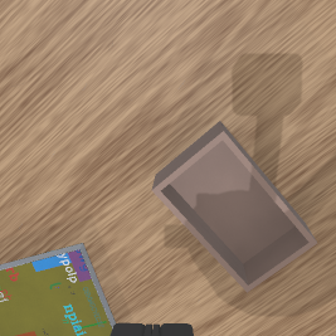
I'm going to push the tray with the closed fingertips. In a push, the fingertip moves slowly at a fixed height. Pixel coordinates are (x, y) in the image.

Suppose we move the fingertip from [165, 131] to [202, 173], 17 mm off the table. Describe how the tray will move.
It slides along with almost no turn.
